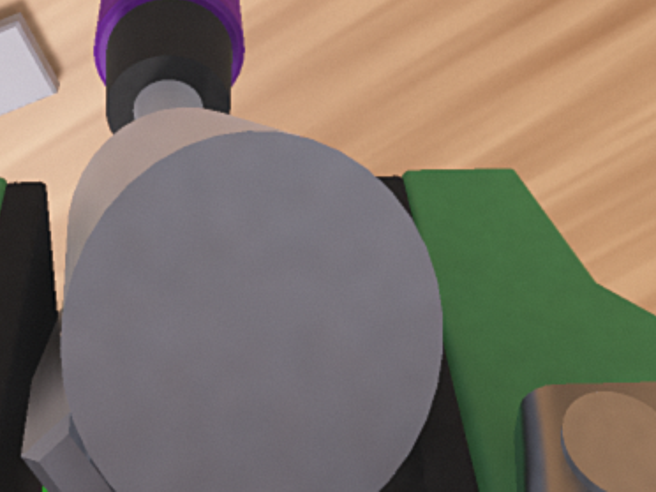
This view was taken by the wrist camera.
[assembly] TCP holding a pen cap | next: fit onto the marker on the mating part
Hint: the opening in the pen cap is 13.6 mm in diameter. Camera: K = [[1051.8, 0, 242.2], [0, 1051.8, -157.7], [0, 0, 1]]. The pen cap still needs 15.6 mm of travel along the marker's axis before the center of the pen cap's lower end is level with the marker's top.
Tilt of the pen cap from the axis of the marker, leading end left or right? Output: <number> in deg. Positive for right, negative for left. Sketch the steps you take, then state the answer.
Leading end at [184, 227]
20 mm back along its center line: [224, 284]
If it were straight, that would be at [185, 490]
The difference has a component of 36.4 px right
At about 19.79 px/mm, that's 36.4 / 19.79 = 1.8 mm
Its back end leans asin(1.8 / 20) = 5° that way, so its leading end points left
=> -5
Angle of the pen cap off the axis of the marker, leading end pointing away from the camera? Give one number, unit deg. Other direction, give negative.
+31
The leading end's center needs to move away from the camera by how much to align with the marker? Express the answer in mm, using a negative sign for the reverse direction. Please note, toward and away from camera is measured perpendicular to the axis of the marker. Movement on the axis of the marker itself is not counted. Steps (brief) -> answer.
Leading end at [184, 227], marker at [167, 153]
Gap along the axis ≈ 15.6 mm
Pushed straight on, it lands at [184, 101]
Its miss has a component of 52.1 px closer to the camera
Scale that way ≈ 10.3 px/mm
Offset = 52.1 / 10.3 = 5.1 mm
=> +5.1
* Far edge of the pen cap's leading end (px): [190, 351]
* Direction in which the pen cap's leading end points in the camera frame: [-0.15, 0.21, 0.97]
